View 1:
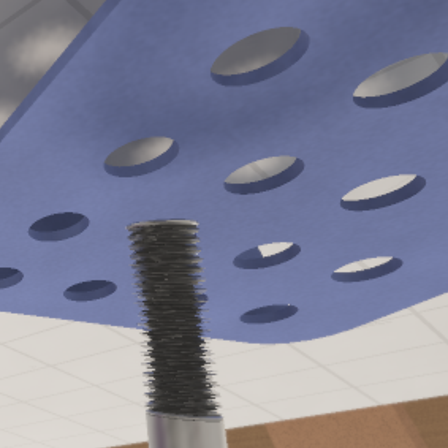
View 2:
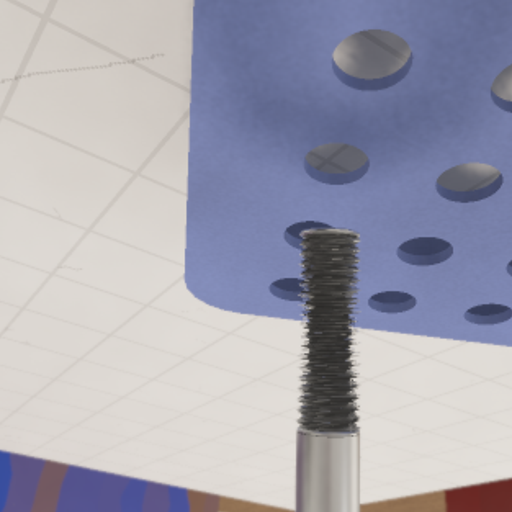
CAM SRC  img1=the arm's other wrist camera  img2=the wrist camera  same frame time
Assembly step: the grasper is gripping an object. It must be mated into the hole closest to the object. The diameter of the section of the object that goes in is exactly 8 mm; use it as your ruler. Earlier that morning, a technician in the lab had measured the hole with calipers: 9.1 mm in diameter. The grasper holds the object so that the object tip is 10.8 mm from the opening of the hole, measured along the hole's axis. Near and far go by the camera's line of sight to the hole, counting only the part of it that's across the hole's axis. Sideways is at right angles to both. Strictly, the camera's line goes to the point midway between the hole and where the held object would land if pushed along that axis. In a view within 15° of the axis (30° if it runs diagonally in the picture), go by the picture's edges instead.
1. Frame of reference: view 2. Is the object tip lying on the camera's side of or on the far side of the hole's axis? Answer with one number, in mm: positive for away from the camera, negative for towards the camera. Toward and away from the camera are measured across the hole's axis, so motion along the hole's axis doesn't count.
0.5
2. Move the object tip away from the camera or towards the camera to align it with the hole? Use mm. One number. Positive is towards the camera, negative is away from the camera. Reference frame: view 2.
0.5
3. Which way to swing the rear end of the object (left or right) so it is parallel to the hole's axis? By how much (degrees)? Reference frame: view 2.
Left, 1°
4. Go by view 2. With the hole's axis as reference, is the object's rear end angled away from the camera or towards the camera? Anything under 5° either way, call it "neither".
Away
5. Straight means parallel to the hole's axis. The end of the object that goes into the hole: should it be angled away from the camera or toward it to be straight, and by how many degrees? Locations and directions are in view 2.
Away from the camera, 24°
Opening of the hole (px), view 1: (140, 157)
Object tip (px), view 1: (161, 223)
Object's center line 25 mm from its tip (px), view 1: (183, 419)
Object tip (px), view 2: (330, 232)
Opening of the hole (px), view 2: (336, 164)
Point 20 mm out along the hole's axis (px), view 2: (333, 294)
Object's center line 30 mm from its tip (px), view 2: (327, 479)
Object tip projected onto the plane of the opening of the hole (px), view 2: (331, 166)
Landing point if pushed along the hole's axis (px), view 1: (134, 159)
